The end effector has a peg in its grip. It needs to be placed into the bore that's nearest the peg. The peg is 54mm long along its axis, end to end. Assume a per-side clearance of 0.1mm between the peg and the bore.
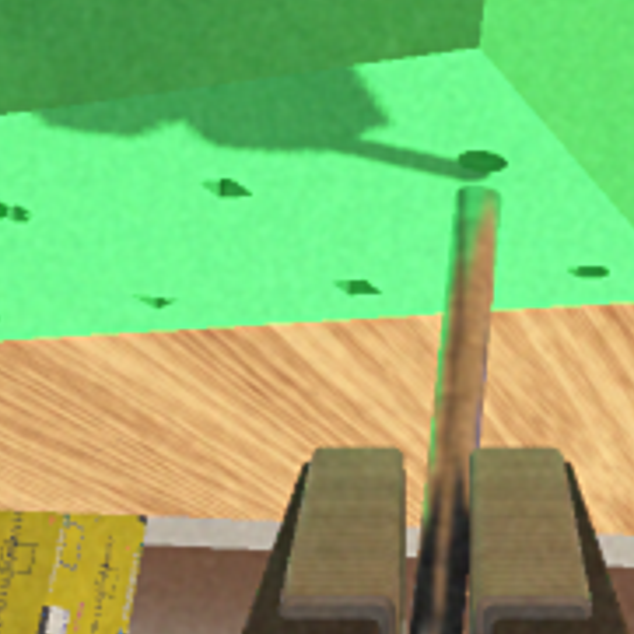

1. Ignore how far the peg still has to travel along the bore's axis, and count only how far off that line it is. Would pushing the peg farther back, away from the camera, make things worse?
Yes

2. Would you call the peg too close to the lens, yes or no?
No

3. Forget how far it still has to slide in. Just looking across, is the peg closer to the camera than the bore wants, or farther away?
farther away
